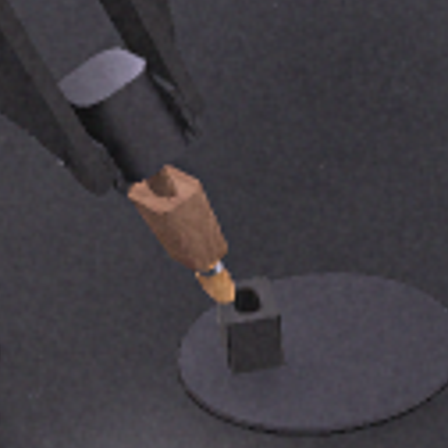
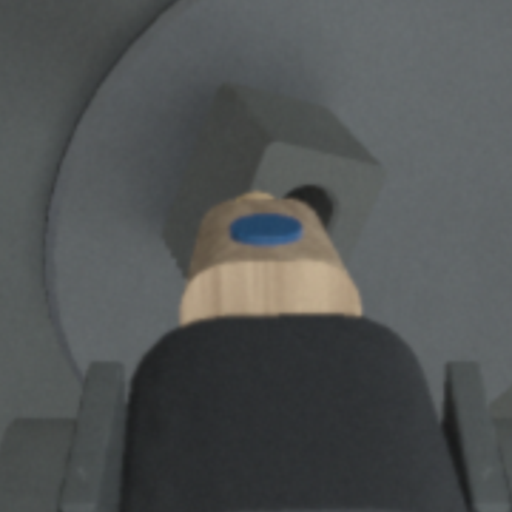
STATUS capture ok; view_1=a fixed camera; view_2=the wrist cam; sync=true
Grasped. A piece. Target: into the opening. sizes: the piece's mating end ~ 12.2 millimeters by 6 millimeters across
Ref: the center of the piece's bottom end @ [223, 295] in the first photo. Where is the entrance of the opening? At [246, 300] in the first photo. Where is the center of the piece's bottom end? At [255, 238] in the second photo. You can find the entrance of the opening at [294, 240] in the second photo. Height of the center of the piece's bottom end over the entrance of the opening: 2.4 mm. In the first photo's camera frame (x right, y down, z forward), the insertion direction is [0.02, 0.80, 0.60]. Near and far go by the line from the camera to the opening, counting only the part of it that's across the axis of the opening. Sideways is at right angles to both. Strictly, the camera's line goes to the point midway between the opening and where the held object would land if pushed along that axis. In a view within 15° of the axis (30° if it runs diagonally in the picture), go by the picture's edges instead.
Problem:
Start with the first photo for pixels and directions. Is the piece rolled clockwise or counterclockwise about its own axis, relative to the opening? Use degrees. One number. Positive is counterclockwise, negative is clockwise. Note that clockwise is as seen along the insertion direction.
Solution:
21
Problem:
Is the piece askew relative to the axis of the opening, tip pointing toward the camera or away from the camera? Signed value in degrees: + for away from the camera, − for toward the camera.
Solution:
0
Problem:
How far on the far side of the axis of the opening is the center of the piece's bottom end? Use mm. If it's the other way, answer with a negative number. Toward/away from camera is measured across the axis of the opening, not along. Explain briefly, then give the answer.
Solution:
The first photo: tip at [223, 295], opening at [246, 300]
The second photo: tip at [255, 238], opening at [294, 240]
Let g be the gap along the axis, d the offset away from the first photo's camera, and s the offset to the right in the first photo
s ≈ -6.0 mm
In the first photo it looks 1.9 mm out along the axis: 0.85 g + 0.52 d = 1.9
In the second photo it looks -3.2 mm across the axis (right is positive): 0.87 d + 0.49 s = -3.2
Solving: g = 2.4 mm, d = -0.3 mm
=> -0.3
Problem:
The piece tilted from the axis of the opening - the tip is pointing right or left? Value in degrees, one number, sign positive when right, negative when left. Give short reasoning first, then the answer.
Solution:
Tip at [223, 295]
50 mm back along its center line: [140, 148]
If it were straight, that would be at [203, 131]
The difference has a component of 64.8 px left
At about 3.85 px/mm, that's 64.8 / 3.85 = 16.8 mm
Its tail end leans asin(16.8 / 50) = 20° that way, so its tip points right
=> 20
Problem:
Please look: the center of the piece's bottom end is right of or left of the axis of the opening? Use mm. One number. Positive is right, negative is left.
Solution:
-6.0
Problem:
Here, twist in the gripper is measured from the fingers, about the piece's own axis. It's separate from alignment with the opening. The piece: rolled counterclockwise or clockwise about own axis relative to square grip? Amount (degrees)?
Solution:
0°
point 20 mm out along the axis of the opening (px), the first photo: [238, 236]
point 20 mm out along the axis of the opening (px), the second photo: [367, 338]
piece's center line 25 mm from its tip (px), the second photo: [265, 339]
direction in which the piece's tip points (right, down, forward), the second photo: [-0.06, -0.39, 0.92]
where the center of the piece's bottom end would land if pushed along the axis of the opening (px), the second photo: [248, 227]
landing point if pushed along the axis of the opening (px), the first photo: [224, 302]
